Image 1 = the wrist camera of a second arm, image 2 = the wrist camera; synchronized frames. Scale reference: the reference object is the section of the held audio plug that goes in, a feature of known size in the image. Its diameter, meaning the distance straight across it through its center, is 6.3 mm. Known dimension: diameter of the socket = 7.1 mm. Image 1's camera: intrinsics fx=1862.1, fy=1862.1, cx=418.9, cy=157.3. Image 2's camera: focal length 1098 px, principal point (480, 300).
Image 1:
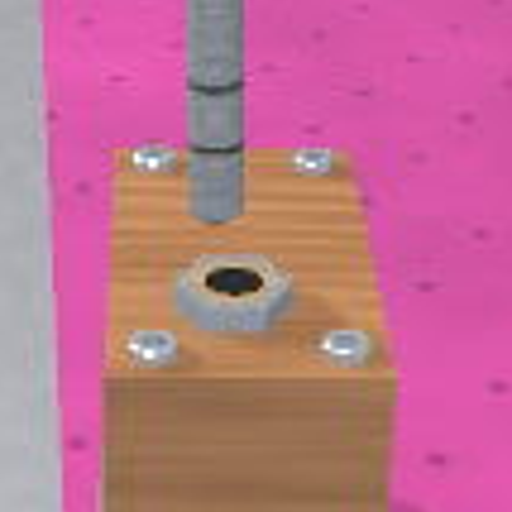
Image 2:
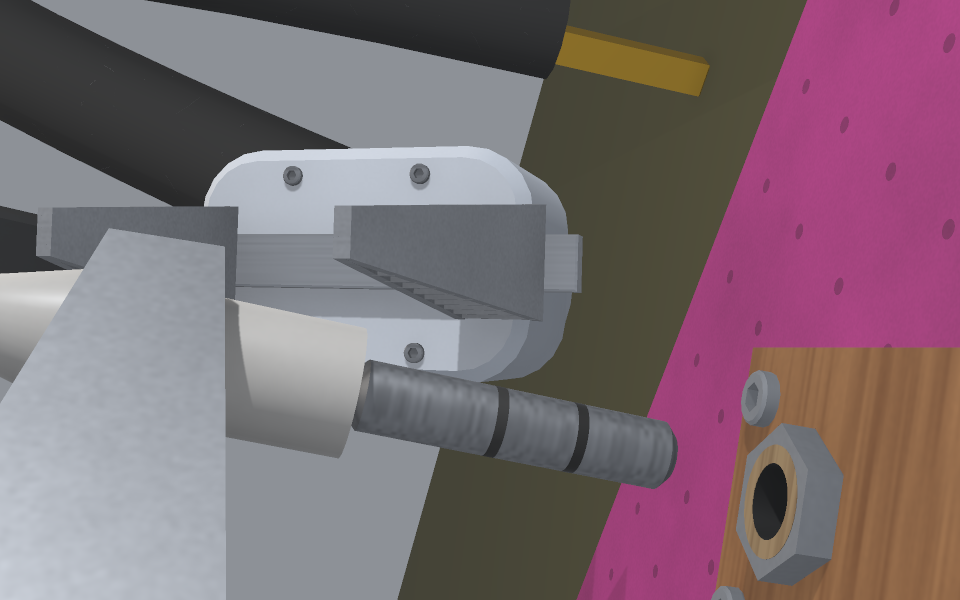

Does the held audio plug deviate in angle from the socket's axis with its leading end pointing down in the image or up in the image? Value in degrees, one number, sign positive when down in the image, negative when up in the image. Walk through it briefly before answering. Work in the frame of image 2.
Leading end at (667, 456)
50 mm back along its center line: (117, 345)
If it were straight, that would be at (116, 364)
The difference has a component of 18.7 px up in the image
At about 11.9 px/mm, that's 18.7 / 11.9 = 1.6 mm
Its rear end leans asin(1.6 / 50) = 2° that way, so its leading end points down in the image
Final answer: 2
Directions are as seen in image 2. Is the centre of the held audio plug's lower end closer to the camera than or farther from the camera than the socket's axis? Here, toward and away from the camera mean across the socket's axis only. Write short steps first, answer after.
Image 2: leading end at (667, 456), socket at (769, 501)
Image 1: leading end at (216, 216), socket at (233, 281)
Let g be the gap along the axis, d the offset away from image 2's camera, and s the offset downward in image 2
s ≈ -2.5 mm
In image 2 it looks 9.6 mm out along the axis: 0.9 g + 0.43 d + 0.01 s = 9.6
In image 1 it looks 7.6 mm out along the axis: 0.88 g - 0.48 d + 0.05 s = 7.6
Solving: g = 9.8 mm, d = 1.9 mm
Final answer: Farther
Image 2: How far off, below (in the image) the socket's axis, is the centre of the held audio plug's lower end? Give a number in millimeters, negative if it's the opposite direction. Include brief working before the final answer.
Leading end at (667, 456), socket at (769, 501)
Gap along the axis ≈ 9.8 mm
Pushed straight in, it lands at (765, 473)
Its miss has a component of 27.1 px up in the image
Scale that way ≈ 10.78 px/mm
Offset = 27.1 / 10.78 = 2.5 mm
Final answer: -2.5
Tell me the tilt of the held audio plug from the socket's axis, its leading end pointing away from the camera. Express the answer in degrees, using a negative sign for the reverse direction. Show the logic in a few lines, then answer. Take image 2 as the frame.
If it were straight, the held audio plug would be seen about 69° from end-on
It's seen about 67° from end-on
Its rear end leans 69 - 67 = 2° closer to the camera, so its leading end points farther from the camera
Final answer: 2
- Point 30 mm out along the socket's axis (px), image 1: (242, 50)
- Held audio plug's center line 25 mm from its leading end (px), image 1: (214, 14)
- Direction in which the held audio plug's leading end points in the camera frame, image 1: [-0.04, 0.92, 0.39]
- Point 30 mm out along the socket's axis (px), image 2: (454, 450)
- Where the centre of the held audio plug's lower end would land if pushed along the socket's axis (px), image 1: (214, 289)
